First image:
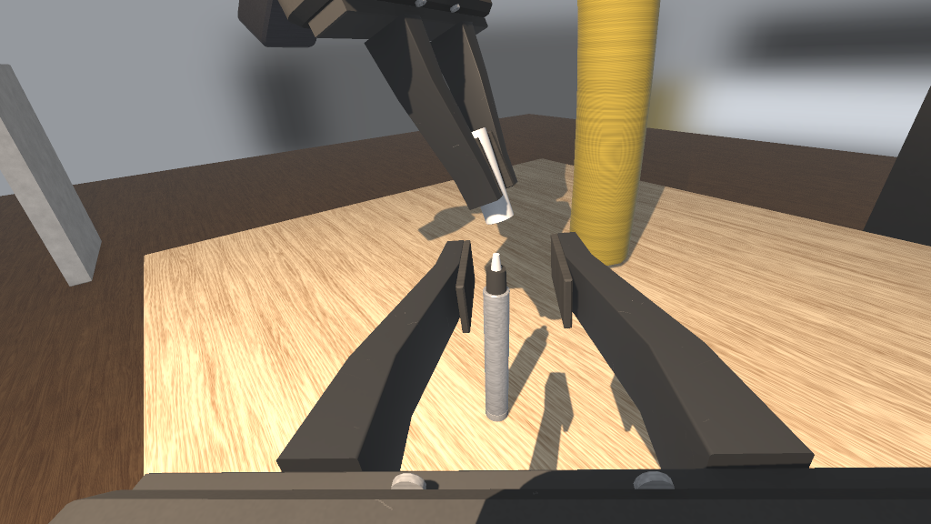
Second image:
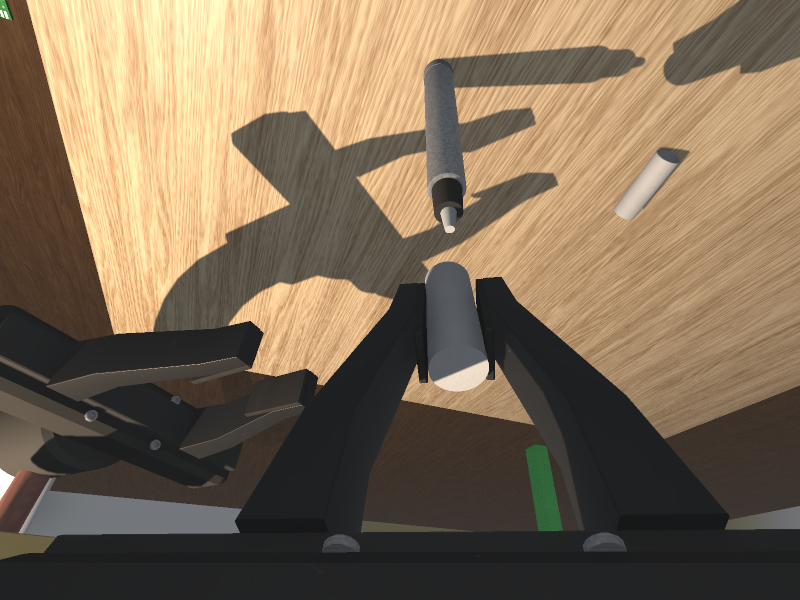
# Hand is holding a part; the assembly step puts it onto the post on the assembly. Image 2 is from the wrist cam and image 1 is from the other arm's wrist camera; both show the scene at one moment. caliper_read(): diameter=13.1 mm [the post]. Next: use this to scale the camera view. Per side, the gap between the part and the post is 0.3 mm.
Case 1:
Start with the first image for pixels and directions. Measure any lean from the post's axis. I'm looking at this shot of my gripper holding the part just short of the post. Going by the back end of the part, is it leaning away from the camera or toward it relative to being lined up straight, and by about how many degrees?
Away from the camera, 9°
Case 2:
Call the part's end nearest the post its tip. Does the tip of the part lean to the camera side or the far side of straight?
It leans to the camera side, by 9°.
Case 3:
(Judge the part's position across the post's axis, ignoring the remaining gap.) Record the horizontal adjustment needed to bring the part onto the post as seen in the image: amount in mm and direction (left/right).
2.3 mm left
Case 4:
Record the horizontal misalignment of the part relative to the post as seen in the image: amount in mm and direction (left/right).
2.3 mm right
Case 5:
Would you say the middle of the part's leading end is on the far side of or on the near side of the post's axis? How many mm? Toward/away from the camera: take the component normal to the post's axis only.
Near side, 3.3 mm
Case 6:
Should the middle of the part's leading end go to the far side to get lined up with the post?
Yes
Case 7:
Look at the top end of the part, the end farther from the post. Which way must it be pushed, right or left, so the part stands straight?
Right
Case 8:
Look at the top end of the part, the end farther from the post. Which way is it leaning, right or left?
Left
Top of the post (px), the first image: (496, 254)
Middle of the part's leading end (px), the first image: (500, 219)
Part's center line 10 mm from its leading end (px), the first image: (494, 202)
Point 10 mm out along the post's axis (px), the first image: (496, 238)
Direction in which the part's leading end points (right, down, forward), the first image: [0.34, 0.90, 0.28]
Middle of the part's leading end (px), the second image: (447, 281)
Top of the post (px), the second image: (449, 229)
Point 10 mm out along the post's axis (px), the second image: (451, 247)
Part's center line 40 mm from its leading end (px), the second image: (456, 349)
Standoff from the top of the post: 23.5 mm
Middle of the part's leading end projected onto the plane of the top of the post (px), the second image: (444, 236)
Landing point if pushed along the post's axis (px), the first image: (500, 256)
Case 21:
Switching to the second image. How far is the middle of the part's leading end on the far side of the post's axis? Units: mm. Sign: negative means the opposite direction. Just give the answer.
3.2
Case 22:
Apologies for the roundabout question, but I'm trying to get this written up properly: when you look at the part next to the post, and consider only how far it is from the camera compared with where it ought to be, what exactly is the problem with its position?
It's too far from the camera
